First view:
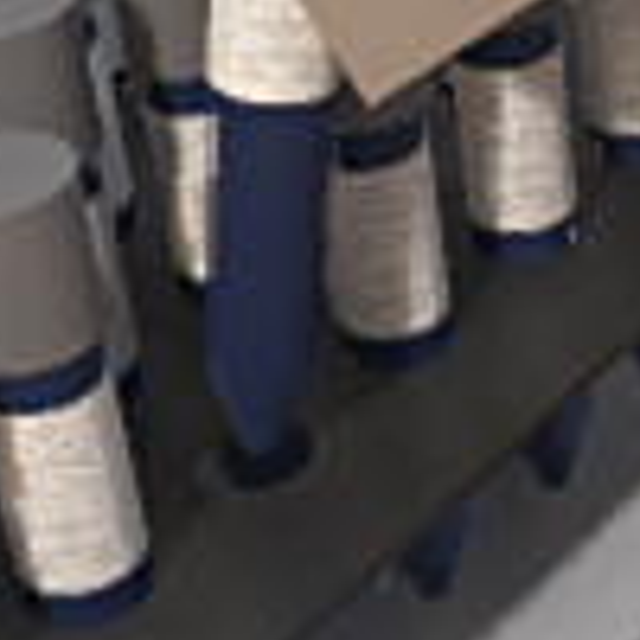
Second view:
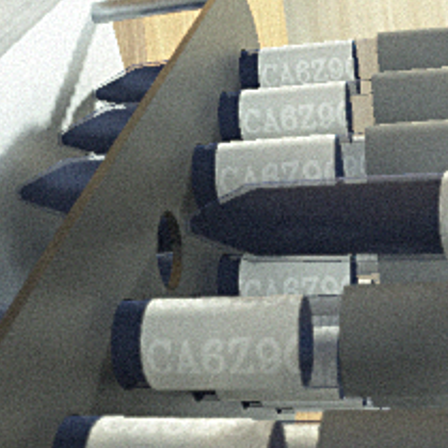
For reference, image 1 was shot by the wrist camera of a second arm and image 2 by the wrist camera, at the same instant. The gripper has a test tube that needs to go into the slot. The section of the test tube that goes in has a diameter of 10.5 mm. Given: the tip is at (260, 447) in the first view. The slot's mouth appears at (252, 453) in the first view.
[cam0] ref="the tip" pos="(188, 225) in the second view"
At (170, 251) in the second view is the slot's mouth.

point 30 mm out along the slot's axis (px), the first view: (197, 164)
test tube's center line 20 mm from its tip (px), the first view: (268, 244)
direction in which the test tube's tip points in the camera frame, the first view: [-0.12, 0.89, 0.44]
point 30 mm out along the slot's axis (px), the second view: (391, 240)
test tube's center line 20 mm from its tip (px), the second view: (328, 220)
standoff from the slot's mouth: 3 mm
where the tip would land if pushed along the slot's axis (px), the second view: (168, 226)
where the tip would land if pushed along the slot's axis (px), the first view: (265, 473)

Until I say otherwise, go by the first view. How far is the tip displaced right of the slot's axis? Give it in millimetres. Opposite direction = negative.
1

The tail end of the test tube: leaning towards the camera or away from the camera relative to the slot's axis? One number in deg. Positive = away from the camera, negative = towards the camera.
3

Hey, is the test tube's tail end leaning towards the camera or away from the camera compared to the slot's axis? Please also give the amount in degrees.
3 degrees away

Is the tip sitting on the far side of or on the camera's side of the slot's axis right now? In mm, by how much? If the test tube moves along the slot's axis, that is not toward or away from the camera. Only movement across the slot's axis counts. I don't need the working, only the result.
3 mm to the camera's side

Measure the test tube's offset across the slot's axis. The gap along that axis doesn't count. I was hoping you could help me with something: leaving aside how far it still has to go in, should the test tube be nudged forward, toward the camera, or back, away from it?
back

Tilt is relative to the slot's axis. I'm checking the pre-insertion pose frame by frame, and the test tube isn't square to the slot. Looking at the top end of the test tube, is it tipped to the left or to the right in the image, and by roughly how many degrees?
To the right, about 11°

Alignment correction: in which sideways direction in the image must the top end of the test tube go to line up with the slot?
Left

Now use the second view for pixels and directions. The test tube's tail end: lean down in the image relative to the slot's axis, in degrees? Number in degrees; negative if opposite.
1
